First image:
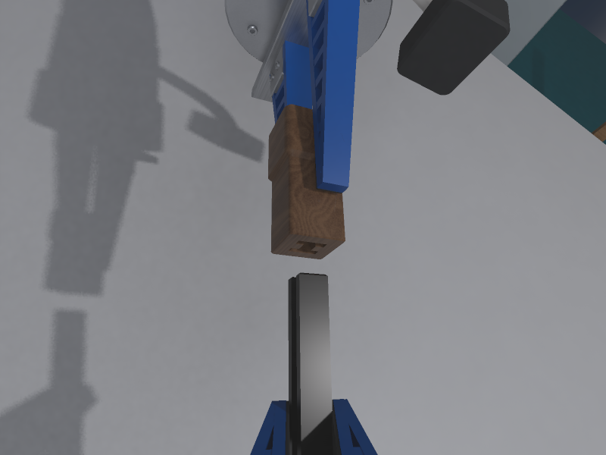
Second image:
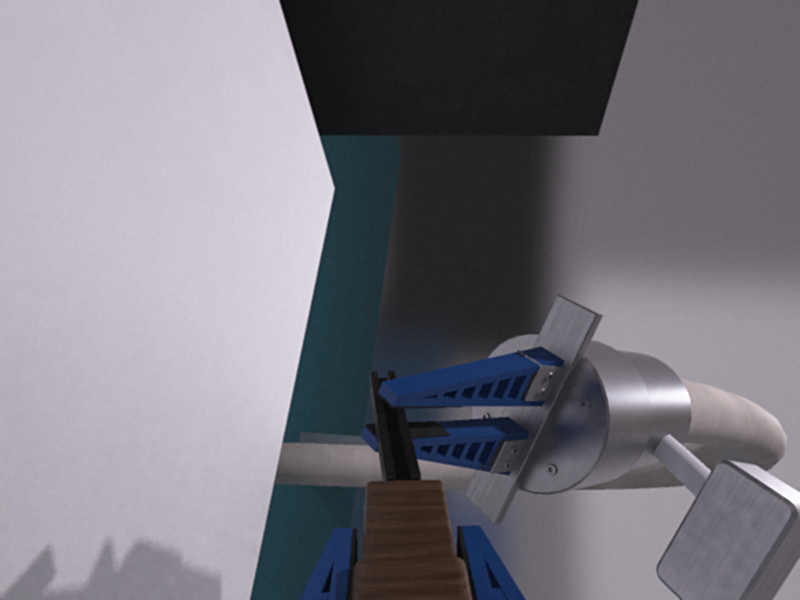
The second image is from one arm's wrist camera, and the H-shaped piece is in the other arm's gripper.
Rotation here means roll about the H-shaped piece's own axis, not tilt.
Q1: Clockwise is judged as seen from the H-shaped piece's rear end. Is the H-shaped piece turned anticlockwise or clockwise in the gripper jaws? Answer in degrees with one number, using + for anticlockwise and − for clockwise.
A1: -21

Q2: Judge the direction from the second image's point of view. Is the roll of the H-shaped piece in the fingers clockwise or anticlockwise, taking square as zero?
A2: Anticlockwise

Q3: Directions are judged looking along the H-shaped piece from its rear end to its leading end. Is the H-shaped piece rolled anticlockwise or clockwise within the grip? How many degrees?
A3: Clockwise, 21°
